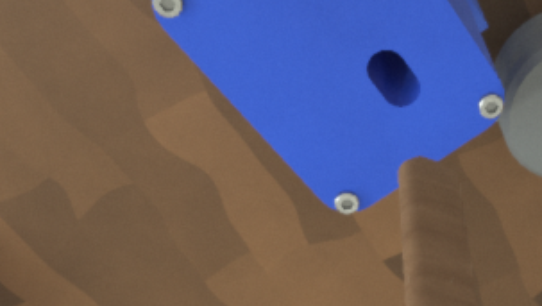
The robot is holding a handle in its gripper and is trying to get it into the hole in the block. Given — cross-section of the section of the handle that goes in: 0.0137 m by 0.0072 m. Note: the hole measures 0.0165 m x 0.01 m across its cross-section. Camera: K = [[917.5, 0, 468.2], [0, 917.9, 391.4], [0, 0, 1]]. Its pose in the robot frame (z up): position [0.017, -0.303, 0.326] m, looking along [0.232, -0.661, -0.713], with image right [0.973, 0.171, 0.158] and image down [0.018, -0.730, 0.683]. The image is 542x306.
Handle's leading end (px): (428, 167)
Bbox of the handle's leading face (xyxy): [409, 156, 446, 178]
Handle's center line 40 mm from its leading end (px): (440, 285)
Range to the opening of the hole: 24.9 cm
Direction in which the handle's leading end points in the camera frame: [-0.09, -0.72, 0.69]
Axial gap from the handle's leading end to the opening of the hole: 49.3 mm
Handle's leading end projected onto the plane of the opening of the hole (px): (403, 69)
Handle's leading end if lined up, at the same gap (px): (416, 178)
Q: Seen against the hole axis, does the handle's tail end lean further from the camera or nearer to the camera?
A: Further
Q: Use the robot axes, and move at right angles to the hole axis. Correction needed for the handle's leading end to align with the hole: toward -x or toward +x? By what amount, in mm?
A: -x, 2.1 mm
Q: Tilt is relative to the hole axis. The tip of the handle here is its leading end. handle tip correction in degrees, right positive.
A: -4
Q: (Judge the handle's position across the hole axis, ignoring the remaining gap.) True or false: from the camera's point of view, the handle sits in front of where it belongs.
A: True
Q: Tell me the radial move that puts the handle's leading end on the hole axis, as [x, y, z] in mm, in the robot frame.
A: [-2.1, -2.8, 0.0]
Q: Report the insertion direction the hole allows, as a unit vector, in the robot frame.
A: [0.00, 0.00, -1.00]
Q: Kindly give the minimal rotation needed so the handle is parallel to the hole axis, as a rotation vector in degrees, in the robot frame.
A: [-3, 4, 0]
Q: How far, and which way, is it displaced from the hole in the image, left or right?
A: 3.0 mm right
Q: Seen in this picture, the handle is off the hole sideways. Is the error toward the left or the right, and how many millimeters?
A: Toward the right, 3.0 mm
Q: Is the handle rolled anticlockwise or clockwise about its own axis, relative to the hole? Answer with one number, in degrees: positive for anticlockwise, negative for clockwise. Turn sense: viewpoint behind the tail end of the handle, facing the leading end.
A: 34
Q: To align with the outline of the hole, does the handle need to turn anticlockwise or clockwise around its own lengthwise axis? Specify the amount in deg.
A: Clockwise, 34°
